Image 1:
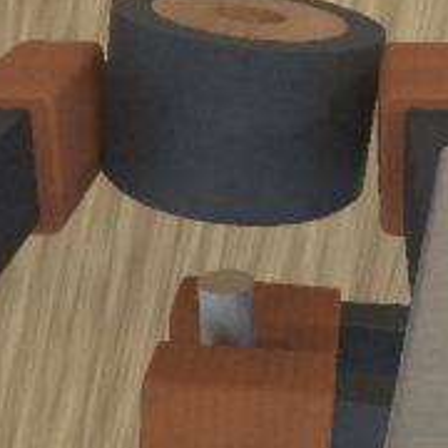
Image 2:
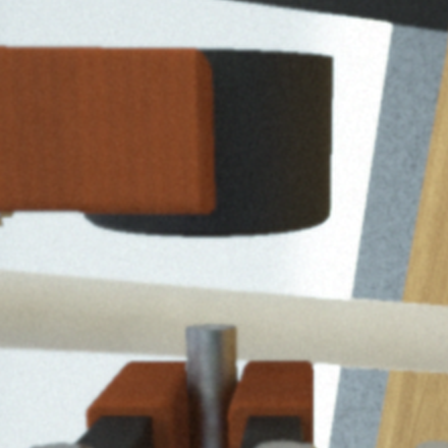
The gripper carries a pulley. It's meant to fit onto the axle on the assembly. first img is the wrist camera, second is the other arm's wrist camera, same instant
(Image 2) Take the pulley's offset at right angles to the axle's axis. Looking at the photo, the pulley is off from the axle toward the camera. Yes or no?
Yes
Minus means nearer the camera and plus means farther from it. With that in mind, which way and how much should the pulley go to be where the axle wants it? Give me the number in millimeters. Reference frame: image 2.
+1.4 mm
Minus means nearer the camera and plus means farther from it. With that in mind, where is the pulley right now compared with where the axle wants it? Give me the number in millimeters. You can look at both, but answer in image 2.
-1.4 mm
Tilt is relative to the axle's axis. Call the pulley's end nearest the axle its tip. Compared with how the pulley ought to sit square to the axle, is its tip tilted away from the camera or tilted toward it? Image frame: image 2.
Away from the camera
